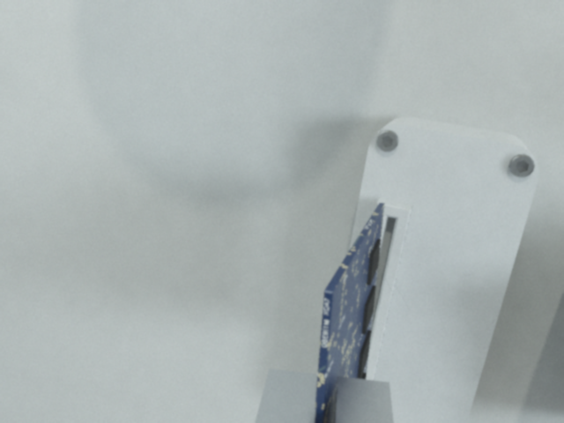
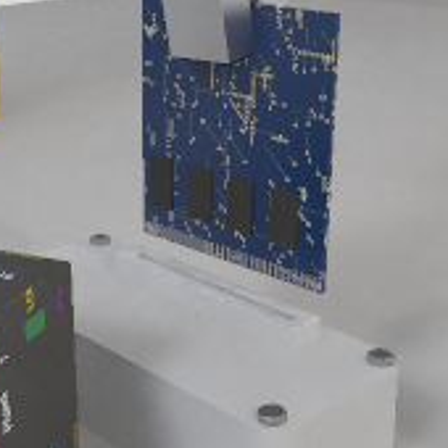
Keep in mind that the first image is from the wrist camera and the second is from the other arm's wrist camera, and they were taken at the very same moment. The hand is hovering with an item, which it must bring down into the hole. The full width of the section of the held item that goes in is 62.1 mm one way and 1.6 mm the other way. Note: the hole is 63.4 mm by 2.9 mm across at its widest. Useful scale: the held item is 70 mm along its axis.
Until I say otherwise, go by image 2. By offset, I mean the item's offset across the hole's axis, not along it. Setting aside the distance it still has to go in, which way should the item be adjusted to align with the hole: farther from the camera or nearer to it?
Farther
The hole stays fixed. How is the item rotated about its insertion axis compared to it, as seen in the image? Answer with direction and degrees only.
counterclockwise 5.4 degrees
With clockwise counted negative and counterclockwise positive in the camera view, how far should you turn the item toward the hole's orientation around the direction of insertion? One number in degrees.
-5.4°
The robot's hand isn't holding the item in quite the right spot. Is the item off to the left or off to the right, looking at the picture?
It's off to the right.
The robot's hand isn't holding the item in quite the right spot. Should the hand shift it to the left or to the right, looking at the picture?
It should shift it to the left.
